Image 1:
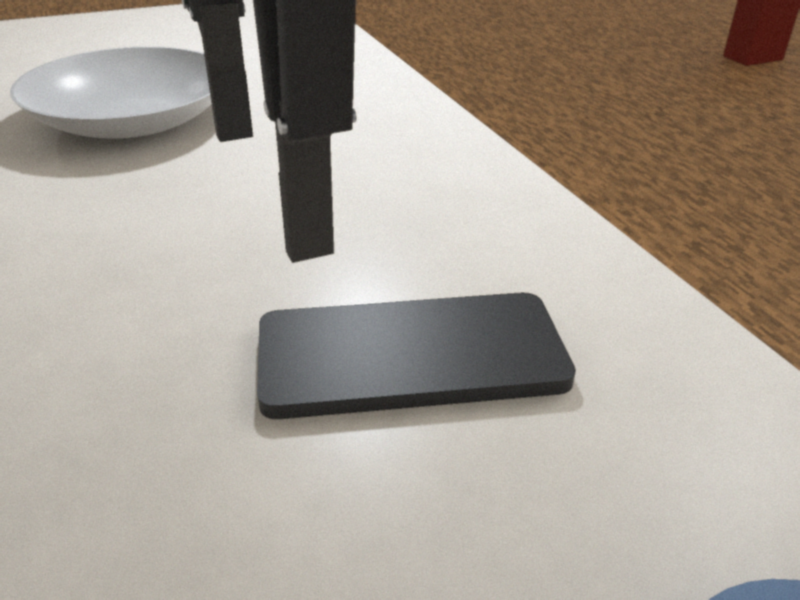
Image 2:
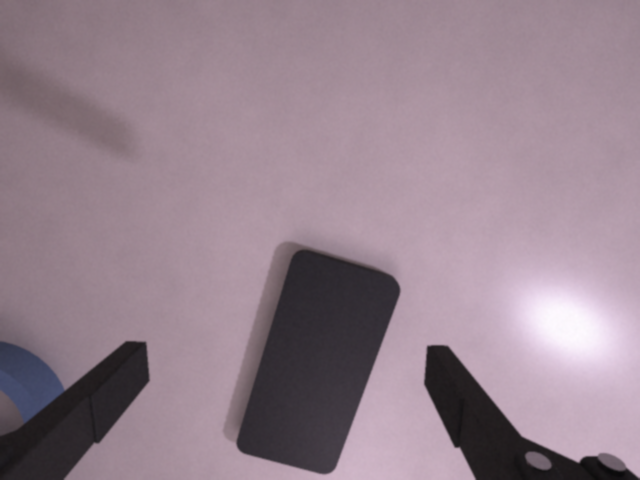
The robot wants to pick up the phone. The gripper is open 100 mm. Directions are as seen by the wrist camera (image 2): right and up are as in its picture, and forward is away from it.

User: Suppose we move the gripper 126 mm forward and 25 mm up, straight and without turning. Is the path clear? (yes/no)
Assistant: no

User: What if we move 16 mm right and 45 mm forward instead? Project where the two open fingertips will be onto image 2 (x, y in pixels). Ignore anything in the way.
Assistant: (224, 329) and (429, 332)

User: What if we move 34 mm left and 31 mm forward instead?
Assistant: (105, 337) and (328, 340)
